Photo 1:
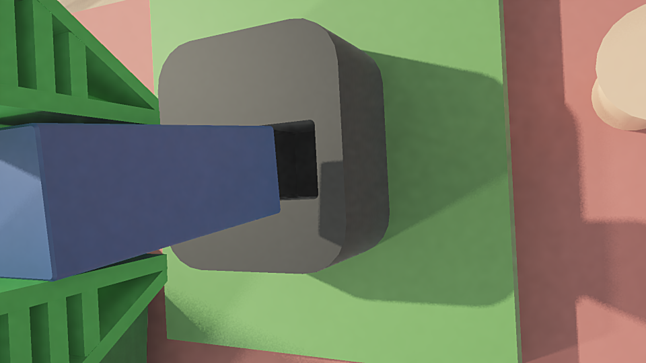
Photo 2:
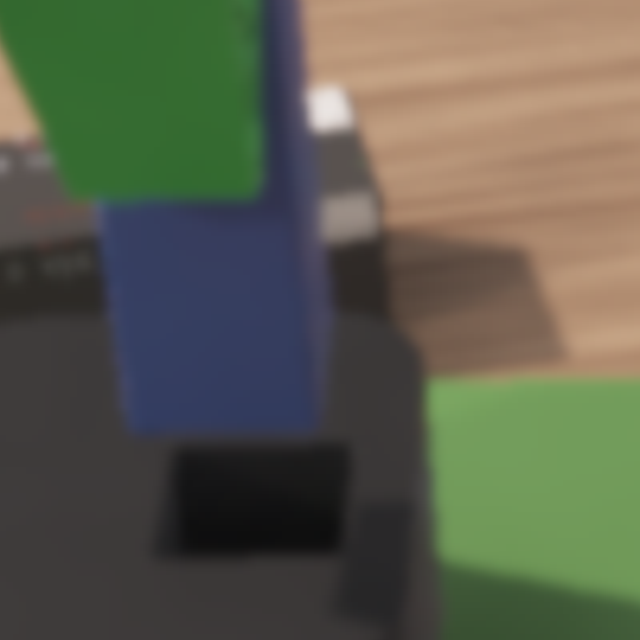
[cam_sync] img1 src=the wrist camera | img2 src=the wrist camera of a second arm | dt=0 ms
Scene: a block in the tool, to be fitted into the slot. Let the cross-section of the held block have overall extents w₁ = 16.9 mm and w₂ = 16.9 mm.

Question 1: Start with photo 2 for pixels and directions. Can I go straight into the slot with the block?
Not yet. Swing the block's back end 4° away from the viewer, pivoting on its tip. Move the block 0.7 mm to the right and 2.2 mm away from the viewer. Then push it straight in.
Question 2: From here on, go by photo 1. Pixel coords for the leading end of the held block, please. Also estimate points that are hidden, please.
(241, 172)
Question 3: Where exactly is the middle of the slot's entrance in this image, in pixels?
(282, 161)
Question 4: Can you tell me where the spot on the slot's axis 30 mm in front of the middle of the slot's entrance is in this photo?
(193, 159)
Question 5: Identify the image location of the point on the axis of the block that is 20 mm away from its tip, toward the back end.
(170, 181)
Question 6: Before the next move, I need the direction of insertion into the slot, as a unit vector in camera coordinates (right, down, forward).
[0.44, -0.02, 0.90]
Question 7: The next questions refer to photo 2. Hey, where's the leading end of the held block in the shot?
(233, 374)
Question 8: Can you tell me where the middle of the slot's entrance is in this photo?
(254, 499)
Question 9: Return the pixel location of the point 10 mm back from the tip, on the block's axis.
(222, 285)
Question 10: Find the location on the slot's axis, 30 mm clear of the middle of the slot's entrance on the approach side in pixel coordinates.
(223, 225)
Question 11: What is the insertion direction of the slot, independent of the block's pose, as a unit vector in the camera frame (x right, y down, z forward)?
[0.08, 0.87, 0.49]
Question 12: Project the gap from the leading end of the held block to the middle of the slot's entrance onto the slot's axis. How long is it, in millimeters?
15.6 mm
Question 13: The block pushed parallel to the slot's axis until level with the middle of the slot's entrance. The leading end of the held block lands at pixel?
(248, 514)
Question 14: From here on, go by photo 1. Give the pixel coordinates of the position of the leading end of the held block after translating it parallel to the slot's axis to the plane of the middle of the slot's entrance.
(281, 171)
